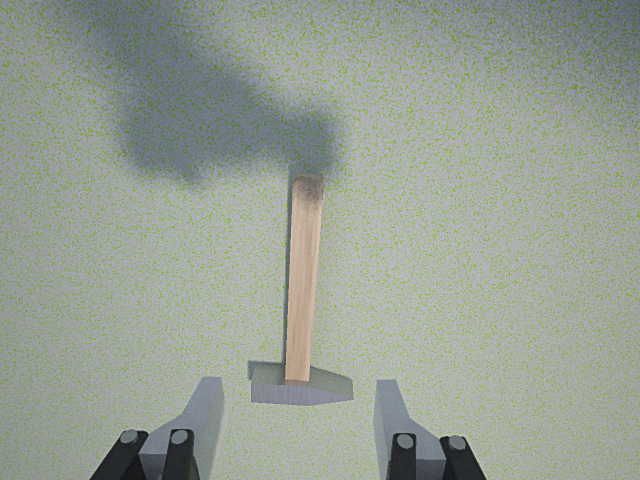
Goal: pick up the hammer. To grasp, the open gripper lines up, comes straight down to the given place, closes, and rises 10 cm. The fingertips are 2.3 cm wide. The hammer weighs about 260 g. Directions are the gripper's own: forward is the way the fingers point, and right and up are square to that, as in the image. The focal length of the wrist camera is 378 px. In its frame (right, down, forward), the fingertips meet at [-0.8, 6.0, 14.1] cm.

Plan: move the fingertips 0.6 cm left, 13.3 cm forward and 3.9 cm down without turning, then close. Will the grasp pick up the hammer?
Yes
